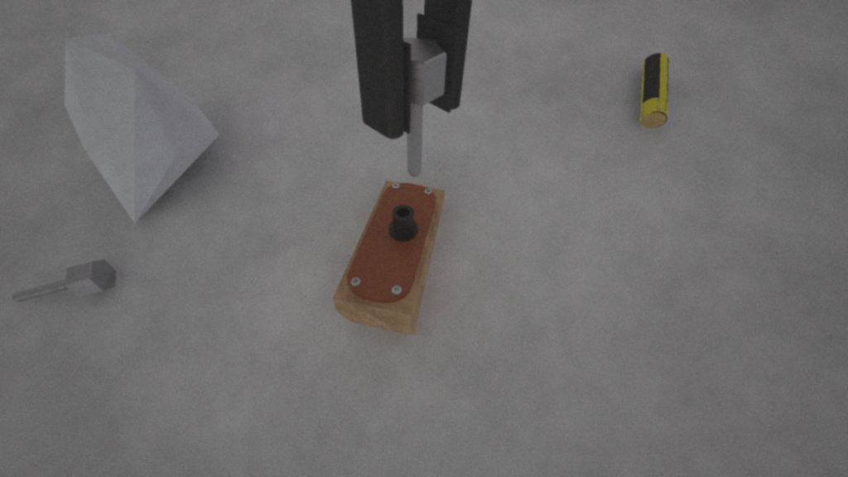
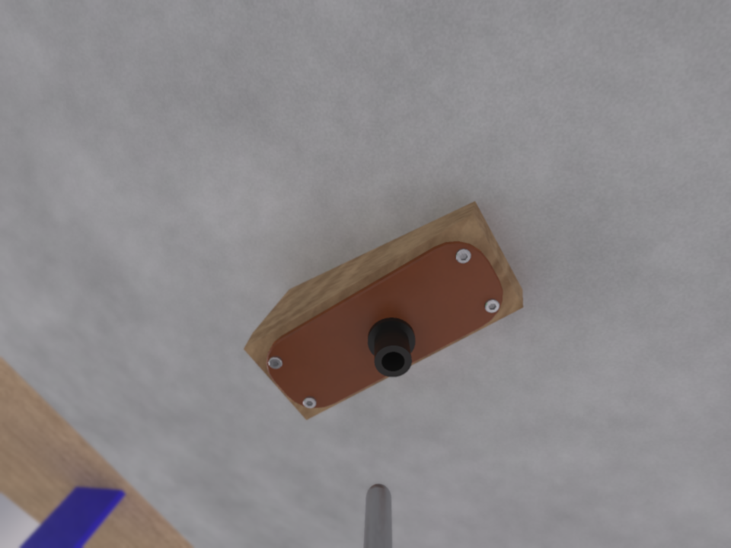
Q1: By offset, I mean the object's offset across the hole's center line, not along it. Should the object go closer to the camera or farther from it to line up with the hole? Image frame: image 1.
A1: Farther
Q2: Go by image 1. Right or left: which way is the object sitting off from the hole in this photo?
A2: right
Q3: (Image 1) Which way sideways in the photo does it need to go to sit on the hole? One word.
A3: left
